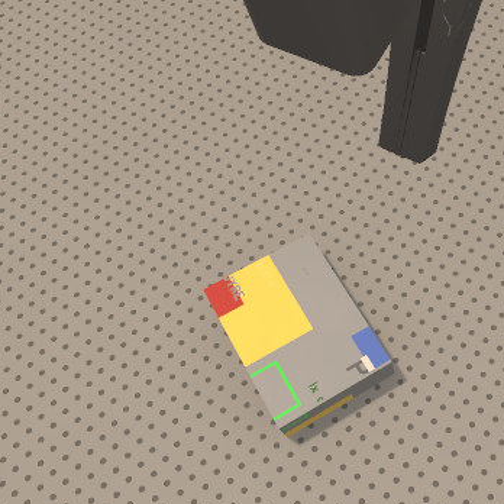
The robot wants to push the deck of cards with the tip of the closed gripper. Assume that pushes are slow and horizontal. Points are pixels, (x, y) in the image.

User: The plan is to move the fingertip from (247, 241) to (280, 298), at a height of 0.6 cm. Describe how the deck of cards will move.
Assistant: It slides along with almost no turn.
